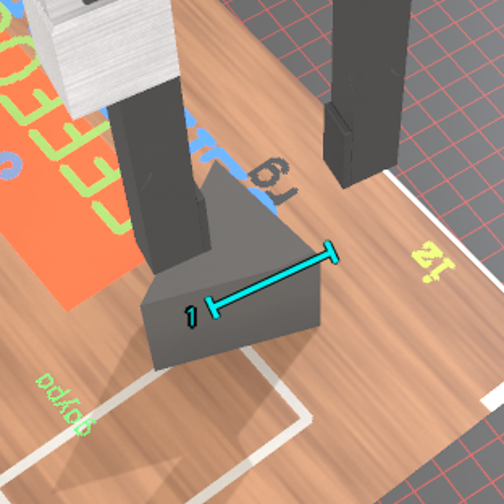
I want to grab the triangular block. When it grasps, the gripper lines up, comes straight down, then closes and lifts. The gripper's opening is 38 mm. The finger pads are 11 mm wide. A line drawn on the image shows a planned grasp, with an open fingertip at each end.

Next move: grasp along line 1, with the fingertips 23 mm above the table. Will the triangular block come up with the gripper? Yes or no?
No
